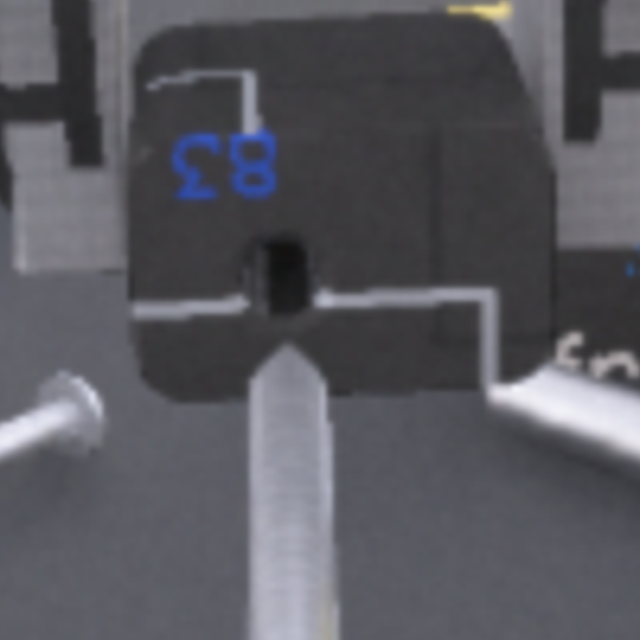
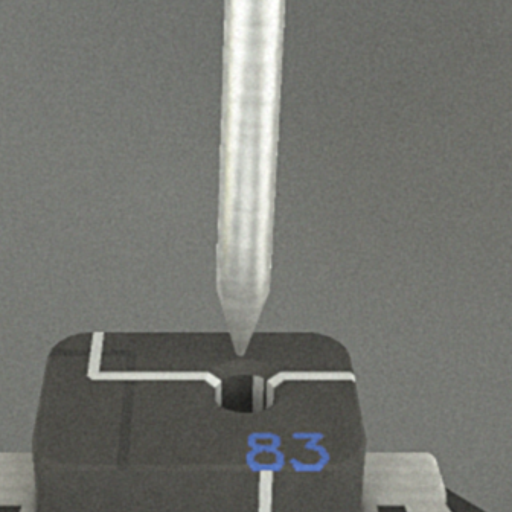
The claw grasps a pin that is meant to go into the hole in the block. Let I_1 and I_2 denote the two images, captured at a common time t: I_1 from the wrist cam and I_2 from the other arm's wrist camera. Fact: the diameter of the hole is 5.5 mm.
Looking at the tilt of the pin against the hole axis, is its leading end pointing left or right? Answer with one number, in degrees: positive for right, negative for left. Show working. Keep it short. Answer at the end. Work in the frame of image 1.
Leading end at (287,347)
30 mm back along its center line: (292,567)
If it were straight, that would be at (302,560)
The difference has a component of 11.0 px left
At about 18.32 px/mm, that's 11.0 / 18.32 = 0.6 mm
Its back end leans asin(0.6 / 30) = 1° that way, so its leading end points right
Answer: 1

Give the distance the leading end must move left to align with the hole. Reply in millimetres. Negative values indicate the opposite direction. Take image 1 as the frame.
0.2

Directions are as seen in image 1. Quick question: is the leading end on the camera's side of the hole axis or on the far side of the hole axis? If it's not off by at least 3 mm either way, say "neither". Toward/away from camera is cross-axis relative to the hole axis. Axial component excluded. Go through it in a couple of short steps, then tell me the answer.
Image 1: leading end at (287,347), hole at (279,284)
Image 2: leading end at (240,353), hole at (245,385)
Let g be the gap along the axis, d the offset away from image 1's camera, and s the offset to the right in image 1
s ≈ 0.2 mm
In image 1 it looks 4.1 mm out along the axis: 0.37 g + 0.93 d = 4.1
In image 2 it looks 2.8 mm out along the axis: 0.78 g + 0.62 d - 0.04 s = 2.8
Solving: g = 0.1 mm, d = 4.4 mm
Answer: far side

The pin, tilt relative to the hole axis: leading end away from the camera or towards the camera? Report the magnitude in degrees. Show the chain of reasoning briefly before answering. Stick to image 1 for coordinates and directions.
If it were straight, the pin would be seen about 23° from end-on
It's seen about 24° from end-on
Its back end leans 24 - 23 = 1° away from the camera, so its leading end points towards the camera
Answer: 1° towards
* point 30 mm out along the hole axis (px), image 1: (293,487)
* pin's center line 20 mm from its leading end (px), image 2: (248,158)
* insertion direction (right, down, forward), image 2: [0.00, 0.90, 0.43]
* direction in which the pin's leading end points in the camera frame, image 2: [-0.02, 0.91, 0.42]
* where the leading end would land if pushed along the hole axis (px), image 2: (240,354)
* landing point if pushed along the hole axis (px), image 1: (287,346)
